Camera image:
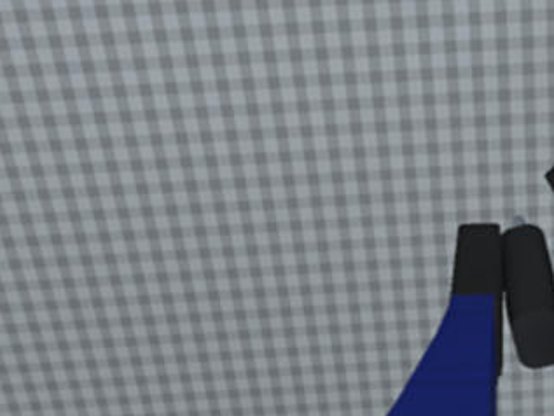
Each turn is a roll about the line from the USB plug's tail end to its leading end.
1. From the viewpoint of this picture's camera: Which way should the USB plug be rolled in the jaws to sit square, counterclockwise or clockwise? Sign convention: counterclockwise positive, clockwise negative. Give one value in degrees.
-11

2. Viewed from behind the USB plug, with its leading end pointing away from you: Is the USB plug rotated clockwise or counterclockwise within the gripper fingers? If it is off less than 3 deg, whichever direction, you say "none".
counterclockwise

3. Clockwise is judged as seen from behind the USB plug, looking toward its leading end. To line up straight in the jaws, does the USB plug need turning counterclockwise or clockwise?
clockwise
